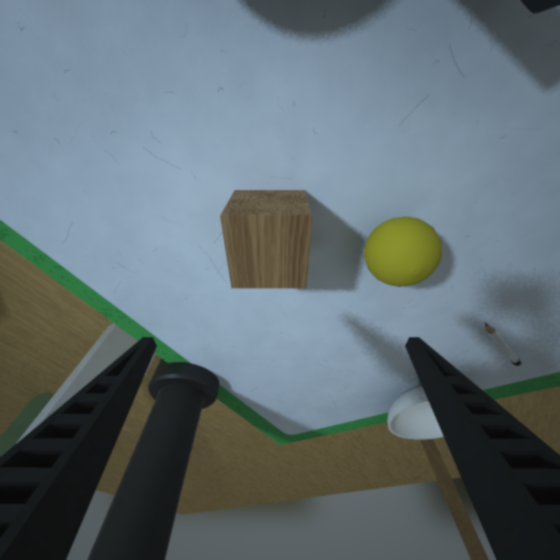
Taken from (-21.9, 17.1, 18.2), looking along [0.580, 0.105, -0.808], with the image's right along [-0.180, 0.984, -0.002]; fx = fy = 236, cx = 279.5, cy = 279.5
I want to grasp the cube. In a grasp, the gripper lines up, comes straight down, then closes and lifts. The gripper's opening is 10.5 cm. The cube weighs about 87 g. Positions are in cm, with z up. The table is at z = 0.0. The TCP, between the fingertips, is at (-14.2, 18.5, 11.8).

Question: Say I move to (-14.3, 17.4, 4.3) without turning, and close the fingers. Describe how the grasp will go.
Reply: It's held firmly, and lifts cleanly.

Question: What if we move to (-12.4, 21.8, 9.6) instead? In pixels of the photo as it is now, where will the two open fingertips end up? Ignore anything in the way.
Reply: (239, 337) and (430, 337)

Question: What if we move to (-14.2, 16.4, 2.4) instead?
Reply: (181, 235) and (325, 235)

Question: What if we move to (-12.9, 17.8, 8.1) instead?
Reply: (172, 303) and (355, 303)

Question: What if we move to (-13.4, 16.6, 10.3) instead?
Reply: (128, 321) and (348, 321)

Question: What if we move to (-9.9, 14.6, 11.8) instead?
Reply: (86, 386) and (294, 386)

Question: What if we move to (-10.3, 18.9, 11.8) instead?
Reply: (172, 390) and (376, 390)

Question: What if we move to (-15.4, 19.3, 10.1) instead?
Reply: (187, 294) and (421, 294)

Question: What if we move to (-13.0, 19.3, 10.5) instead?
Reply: (186, 338) and (399, 338)
